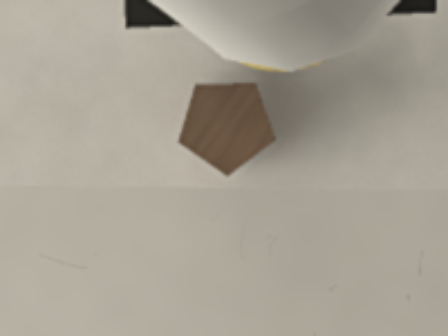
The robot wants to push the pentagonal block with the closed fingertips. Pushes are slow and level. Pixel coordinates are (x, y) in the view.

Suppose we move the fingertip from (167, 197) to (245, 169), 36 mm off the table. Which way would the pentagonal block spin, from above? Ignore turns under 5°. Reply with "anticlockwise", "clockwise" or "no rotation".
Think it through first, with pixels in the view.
In the view, it goes mostly right.
The center of mass is at (228, 124).
The push's line passes below the center of mass.
Pushing right, below the center of mass, turns it counterclockwise.
Answer: anticlockwise
